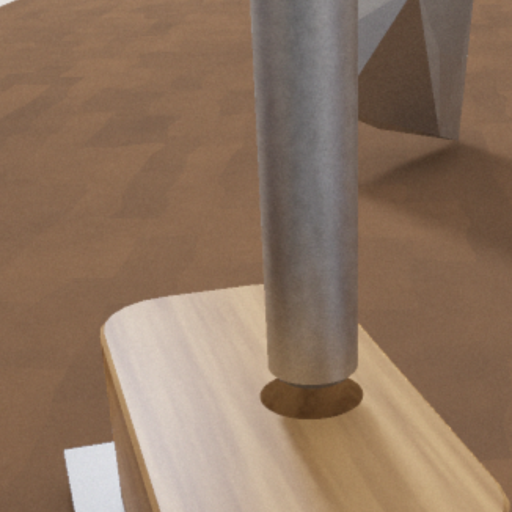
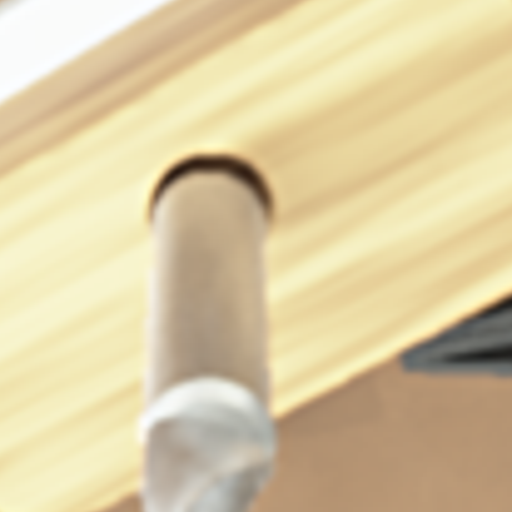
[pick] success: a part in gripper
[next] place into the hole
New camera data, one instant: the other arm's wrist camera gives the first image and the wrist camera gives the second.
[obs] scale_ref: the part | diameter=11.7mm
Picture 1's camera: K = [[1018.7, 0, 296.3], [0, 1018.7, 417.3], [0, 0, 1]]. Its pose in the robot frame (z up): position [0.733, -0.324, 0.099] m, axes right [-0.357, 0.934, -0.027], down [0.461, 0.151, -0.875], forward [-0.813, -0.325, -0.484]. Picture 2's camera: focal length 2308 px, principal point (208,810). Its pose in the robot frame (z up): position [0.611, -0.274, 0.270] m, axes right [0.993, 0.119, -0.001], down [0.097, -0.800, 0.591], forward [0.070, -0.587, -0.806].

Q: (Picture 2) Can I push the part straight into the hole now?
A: Yes. It's lined up and straight, so push it straight in.
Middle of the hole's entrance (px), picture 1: (311,394)
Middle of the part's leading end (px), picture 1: (313,372)
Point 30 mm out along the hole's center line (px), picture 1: (306,167)
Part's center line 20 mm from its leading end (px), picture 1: (309,223)
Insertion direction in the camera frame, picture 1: [0.03, 0.87, 0.48]
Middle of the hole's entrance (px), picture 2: (211,213)
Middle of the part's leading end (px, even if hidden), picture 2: (208,222)
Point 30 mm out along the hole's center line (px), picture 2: (211,334)
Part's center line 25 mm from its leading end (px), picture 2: (208,324)
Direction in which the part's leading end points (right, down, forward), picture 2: [0.00, -0.59, 0.80]
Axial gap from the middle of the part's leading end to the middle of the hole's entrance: 3.1 mm
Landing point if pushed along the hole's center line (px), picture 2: (208,211)
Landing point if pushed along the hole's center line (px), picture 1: (313,393)
